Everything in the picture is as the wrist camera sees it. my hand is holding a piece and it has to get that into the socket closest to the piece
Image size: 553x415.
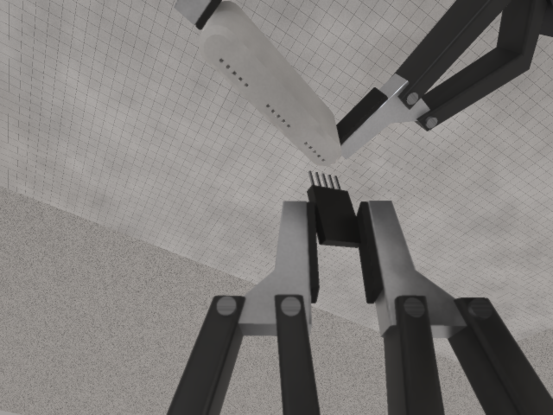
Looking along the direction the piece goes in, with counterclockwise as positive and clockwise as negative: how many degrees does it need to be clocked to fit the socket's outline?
-24°

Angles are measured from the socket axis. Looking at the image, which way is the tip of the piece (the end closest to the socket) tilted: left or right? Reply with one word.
left

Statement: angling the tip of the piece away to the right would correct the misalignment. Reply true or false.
true

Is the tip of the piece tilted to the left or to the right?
The tip is tilted to the left.

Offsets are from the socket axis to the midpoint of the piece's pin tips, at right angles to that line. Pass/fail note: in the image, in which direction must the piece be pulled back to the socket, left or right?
Left

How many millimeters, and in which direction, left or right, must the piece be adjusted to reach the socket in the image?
1.8 mm, left

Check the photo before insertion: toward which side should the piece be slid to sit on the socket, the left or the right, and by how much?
The left, 1.8 mm

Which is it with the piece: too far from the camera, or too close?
Too close to the camera, 0.8 mm.

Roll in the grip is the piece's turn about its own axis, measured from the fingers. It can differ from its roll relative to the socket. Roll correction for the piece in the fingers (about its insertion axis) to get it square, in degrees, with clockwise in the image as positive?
-26°

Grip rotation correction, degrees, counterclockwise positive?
+26°

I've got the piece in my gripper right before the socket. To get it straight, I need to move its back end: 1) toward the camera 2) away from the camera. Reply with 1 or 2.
1

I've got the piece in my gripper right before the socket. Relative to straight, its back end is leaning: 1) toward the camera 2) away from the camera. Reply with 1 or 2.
2
